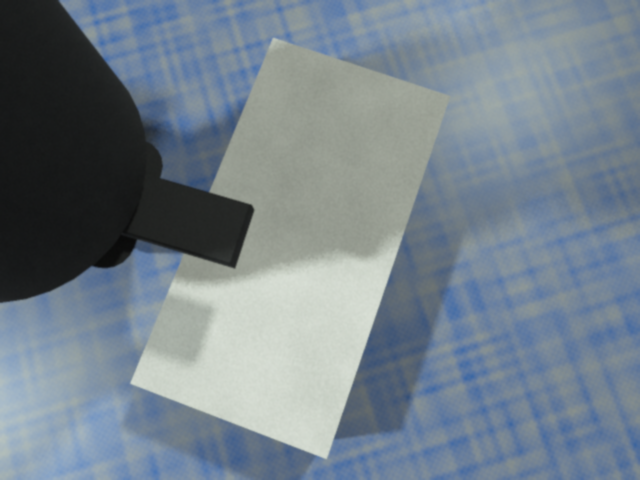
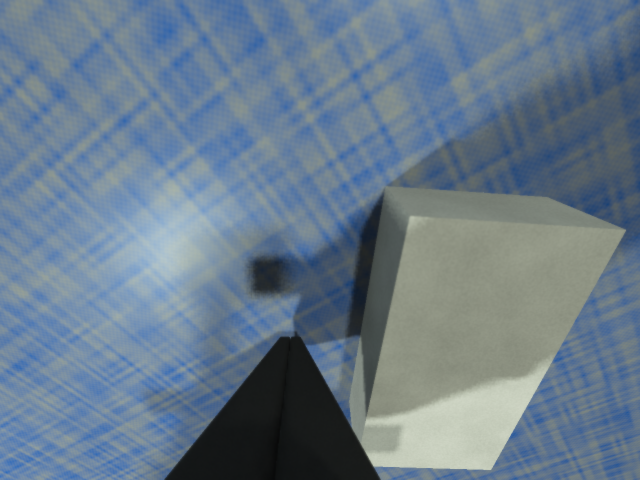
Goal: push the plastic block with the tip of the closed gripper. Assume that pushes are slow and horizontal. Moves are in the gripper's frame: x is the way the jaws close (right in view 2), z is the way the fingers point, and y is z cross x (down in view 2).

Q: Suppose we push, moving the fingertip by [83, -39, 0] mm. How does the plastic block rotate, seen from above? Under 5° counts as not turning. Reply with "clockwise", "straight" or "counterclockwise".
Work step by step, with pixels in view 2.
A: The push goes from [291, 350] to [508, 274].
In view 2, it goes mostly right.
The center of mass is at [443, 342]. Projected to the push's height, it's at [437, 330].
The push's line passes above the center of mass.
Pushing right, above the center of mass, turns it clockwise.
Answer: clockwise
